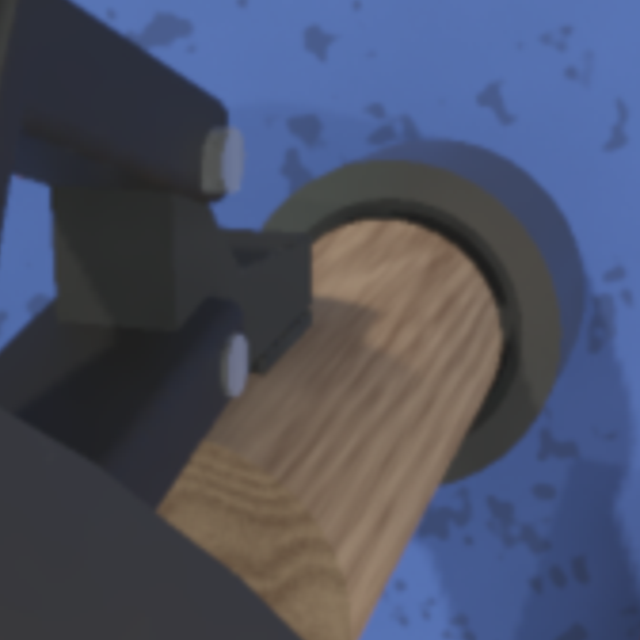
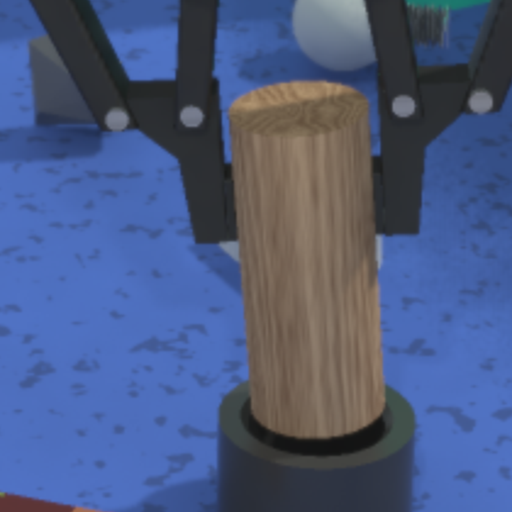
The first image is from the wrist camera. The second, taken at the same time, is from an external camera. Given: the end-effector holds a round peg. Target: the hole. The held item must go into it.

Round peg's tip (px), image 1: [387, 333]
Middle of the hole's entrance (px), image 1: [393, 328]
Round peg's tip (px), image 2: [317, 403]
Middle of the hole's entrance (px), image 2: [316, 416]
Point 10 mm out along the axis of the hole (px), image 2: [317, 375]
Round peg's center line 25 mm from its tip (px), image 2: [310, 299]
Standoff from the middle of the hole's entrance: 3.1 mm
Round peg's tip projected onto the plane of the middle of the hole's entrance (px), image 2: [317, 416]
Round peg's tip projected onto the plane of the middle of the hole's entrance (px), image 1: [393, 327]
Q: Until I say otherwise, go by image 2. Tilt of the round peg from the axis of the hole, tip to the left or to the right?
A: Right
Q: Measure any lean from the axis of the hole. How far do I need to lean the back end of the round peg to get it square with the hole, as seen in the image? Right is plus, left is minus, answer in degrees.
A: 5°
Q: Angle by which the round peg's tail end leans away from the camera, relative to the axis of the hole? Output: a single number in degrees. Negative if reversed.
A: 0
